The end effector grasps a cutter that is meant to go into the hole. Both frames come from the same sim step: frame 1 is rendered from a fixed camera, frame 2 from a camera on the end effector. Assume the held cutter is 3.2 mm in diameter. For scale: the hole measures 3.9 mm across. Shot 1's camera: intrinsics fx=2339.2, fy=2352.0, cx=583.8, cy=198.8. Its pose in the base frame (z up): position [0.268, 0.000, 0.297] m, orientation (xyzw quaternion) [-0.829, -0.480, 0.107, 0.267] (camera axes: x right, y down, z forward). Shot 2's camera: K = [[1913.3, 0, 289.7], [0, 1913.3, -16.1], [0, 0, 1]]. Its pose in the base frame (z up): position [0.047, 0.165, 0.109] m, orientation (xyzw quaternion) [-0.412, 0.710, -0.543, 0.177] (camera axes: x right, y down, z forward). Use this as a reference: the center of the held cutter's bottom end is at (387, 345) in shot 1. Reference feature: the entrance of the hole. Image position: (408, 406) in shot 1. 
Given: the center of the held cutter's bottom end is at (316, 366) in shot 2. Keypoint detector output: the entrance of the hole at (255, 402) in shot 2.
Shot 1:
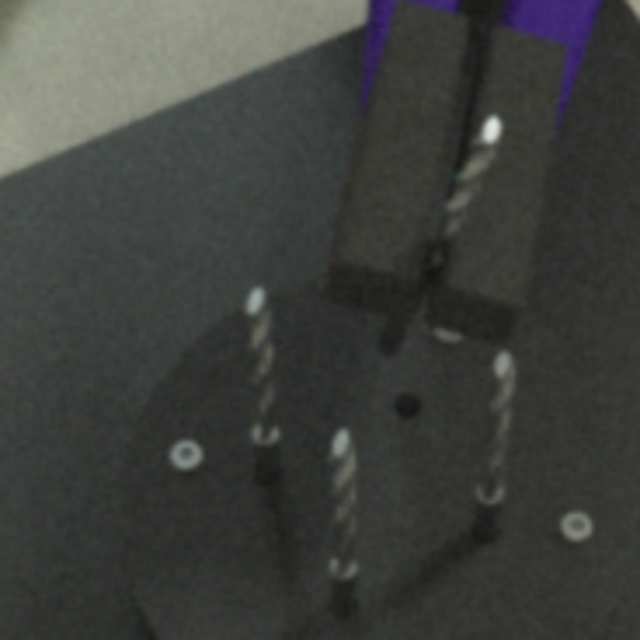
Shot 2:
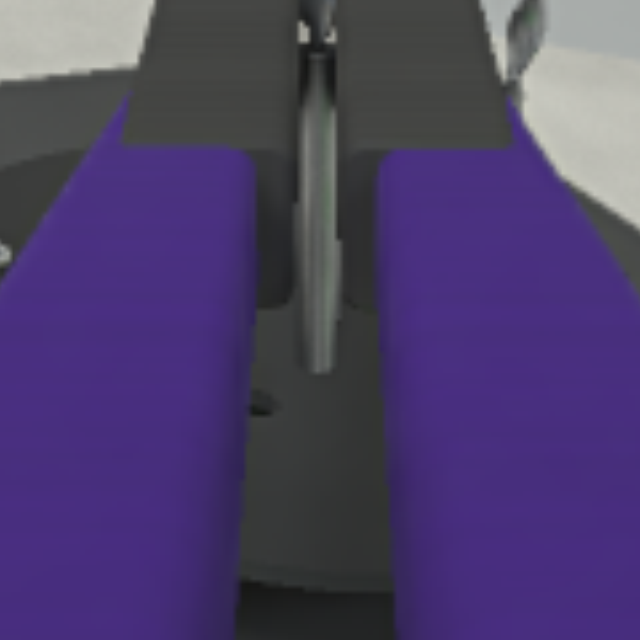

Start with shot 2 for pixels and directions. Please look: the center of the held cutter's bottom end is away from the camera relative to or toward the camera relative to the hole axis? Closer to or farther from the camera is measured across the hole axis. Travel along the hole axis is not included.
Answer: toward

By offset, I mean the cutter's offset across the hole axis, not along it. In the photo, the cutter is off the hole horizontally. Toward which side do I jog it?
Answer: The left side

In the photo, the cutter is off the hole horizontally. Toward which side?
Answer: The right side

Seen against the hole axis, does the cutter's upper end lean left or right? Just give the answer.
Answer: left

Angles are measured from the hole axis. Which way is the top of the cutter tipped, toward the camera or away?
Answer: away
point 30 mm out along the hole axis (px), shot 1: (412, 288)
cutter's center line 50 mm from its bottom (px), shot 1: (475, 164)
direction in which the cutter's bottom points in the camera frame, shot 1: [-0.27, 0.46, 0.85]
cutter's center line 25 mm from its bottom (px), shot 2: (317, 60)
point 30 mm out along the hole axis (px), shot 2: (332, 67)
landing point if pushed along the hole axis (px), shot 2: (298, 442)
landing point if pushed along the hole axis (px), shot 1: (387, 372)
